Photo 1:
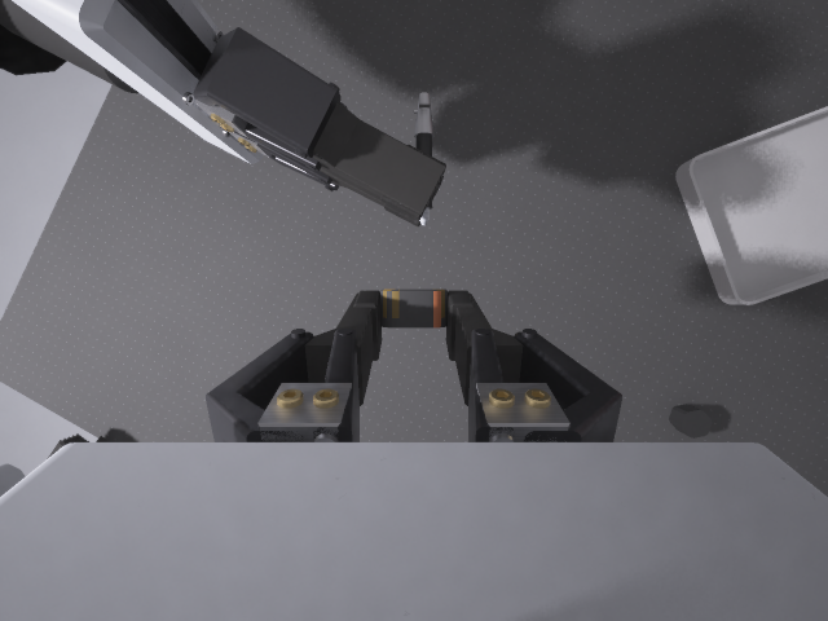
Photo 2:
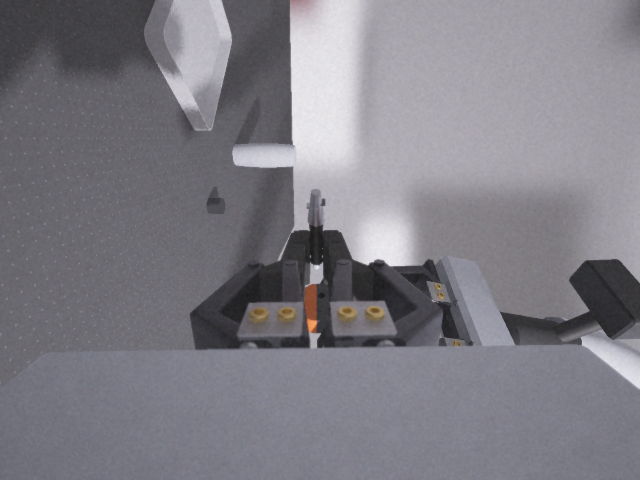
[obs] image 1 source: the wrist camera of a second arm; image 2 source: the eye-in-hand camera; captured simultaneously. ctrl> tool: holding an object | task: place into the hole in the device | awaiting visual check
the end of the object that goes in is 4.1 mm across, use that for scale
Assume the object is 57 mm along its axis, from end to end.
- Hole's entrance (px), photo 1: (424, 289)
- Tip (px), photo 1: (424, 225)
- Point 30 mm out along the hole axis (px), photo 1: (424, 221)
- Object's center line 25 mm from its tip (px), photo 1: (424, 169)
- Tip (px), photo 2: (316, 268)
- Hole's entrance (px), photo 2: (321, 295)
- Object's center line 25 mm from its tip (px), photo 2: (316, 239)
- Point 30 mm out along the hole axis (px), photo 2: (321, 267)
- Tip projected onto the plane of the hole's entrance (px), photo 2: (316, 295)
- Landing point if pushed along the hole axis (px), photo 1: (424, 289)

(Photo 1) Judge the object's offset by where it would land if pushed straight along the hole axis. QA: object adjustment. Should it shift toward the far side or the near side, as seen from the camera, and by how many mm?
Near side, 3.0 mm

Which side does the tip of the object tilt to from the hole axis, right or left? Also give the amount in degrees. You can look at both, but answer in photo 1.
0.0 deg

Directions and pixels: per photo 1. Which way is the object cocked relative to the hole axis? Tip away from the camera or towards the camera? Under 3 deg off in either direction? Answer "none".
none

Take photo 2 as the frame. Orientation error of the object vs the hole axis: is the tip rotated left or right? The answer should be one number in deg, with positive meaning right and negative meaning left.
0.1
